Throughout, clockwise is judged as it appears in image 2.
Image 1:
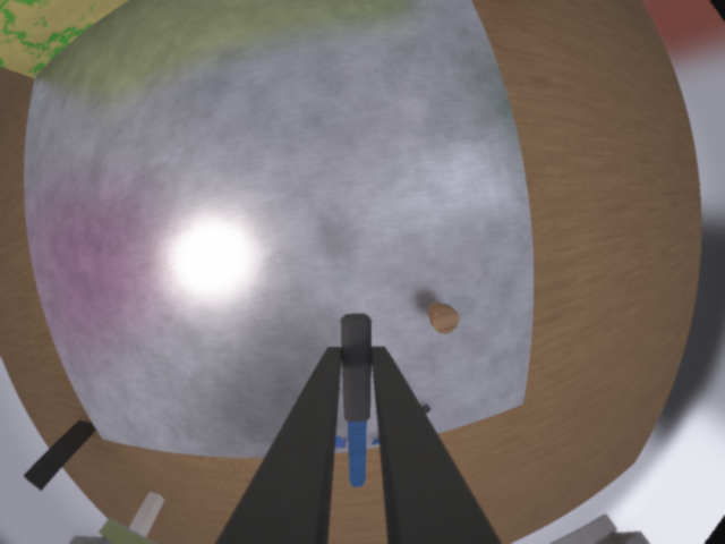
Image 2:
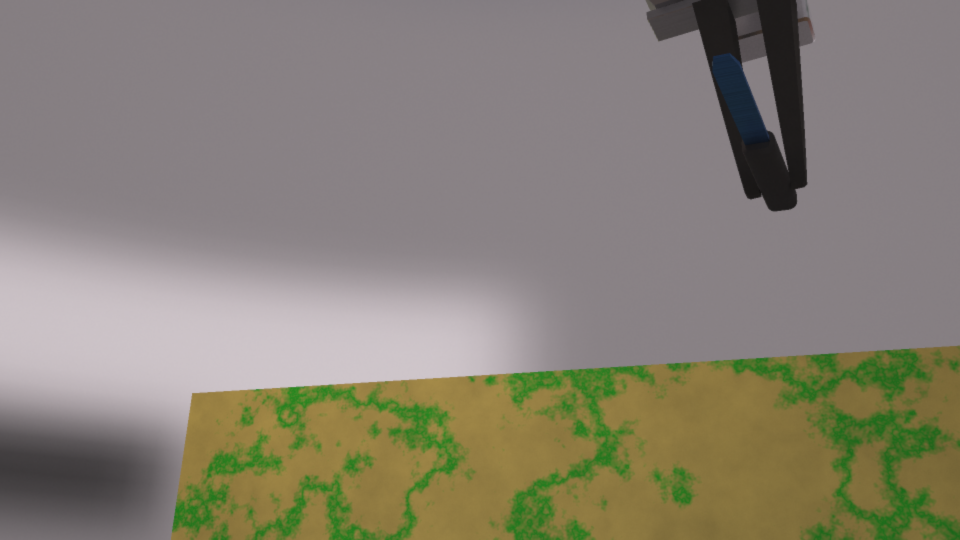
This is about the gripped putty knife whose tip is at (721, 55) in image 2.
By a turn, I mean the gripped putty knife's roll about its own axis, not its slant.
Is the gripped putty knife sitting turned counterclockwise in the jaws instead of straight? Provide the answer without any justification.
no
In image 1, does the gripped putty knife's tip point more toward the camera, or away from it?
away
